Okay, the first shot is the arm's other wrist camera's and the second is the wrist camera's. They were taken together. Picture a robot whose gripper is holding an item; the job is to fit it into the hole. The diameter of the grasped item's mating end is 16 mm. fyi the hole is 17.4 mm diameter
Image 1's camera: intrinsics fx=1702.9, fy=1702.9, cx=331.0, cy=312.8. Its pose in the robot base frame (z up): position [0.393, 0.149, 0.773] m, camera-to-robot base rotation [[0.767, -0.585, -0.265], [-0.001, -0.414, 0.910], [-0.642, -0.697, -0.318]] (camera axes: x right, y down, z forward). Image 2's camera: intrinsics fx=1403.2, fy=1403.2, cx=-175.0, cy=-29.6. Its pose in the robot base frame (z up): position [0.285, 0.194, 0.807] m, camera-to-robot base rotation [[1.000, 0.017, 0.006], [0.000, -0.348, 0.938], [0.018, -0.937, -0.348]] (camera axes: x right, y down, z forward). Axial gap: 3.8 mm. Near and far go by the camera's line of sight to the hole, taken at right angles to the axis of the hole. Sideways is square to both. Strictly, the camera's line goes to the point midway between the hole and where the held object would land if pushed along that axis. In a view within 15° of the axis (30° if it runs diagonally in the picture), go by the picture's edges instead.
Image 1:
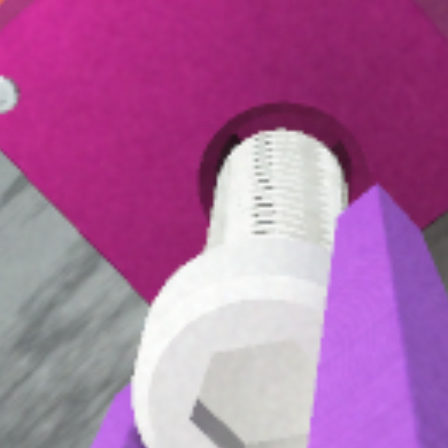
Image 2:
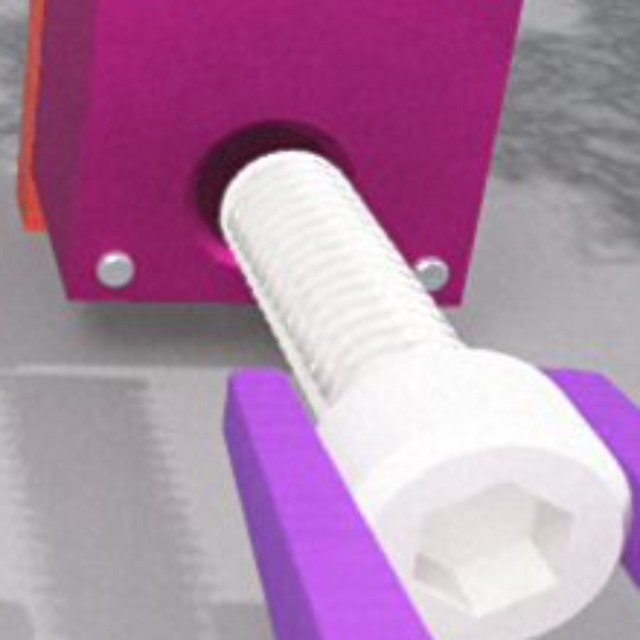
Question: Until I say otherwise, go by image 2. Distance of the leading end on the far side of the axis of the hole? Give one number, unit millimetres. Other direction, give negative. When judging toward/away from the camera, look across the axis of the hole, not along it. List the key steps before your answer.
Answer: Image 2: leading end at x=283, y=206, hole at x=269, y=196
Image 1: leading end at x=282, y=189, hole at x=284, y=185
Let g be the gap along the axis, d the offset away from image 2's camera, and s the offset to the right in image 2
s ≈ 0.8 mm
In image 2 it looks 1.8 mm out along the axis: 0.56 g + 0.83 d = 1.8
In image 1 it looks -0.2 mm across the axis (right is positive): 0.98 d + 0.21 s = -0.2
Solving: g = 3.8 mm, d = -0.4 mm
So: -0.4
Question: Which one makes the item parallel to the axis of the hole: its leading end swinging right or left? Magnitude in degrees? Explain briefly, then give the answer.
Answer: Leading end at x=283, y=206
50 mm back along its center line: x=457, y=492
If it were straight, that would be at x=457, y=492
The difference has a component of 0.0 px left
At about 11.58 px/mm, that's 0.0 / 11.58 = 0.0 mm
Its rear end leans asin(0.0 / 50) = 0° that way
So: 0°
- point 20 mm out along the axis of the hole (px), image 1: x=279, y=246
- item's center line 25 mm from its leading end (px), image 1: x=276, y=269
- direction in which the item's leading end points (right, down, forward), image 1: [0.00, -0.41, 0.91]
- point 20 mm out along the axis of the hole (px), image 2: x=322, y=286
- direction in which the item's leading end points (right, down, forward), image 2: [0.00, -0.35, 0.94]
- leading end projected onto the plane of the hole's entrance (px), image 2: x=274, y=190
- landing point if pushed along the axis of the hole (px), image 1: x=282, y=178
